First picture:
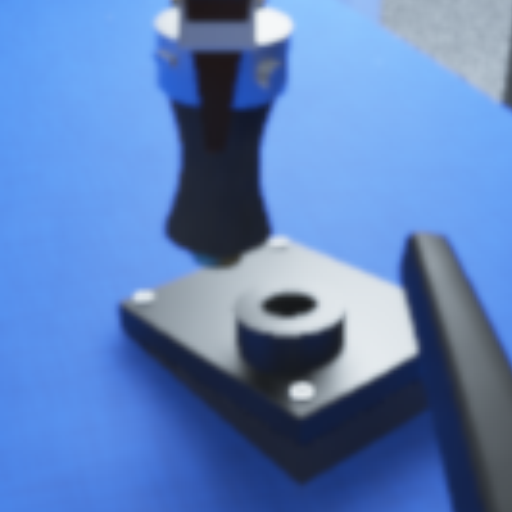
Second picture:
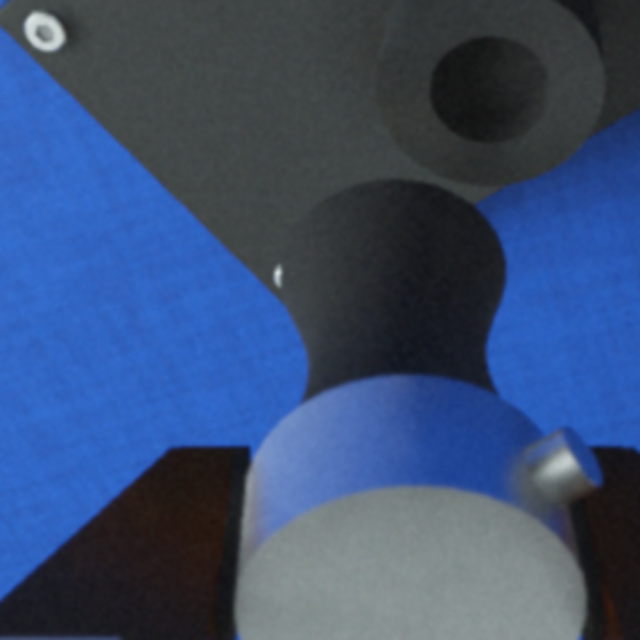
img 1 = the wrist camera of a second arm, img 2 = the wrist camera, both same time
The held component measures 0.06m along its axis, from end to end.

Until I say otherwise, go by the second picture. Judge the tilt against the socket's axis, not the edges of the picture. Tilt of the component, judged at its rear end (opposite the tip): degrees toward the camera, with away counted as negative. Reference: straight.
5.4°
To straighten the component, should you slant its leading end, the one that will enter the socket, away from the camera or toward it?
toward
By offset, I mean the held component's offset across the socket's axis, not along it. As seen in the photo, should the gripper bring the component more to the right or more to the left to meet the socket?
It should bring it more to the right.
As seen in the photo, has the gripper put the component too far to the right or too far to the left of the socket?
It has put it too far to the left.
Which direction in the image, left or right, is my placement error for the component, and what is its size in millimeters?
Left, 10.0 mm
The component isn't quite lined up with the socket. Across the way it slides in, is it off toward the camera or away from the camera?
away
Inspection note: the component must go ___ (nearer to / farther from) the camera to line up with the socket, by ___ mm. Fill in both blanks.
Nearer to, 17.5 mm
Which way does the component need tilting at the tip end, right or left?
Right
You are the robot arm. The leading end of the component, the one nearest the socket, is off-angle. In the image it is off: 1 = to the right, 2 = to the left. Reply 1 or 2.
2
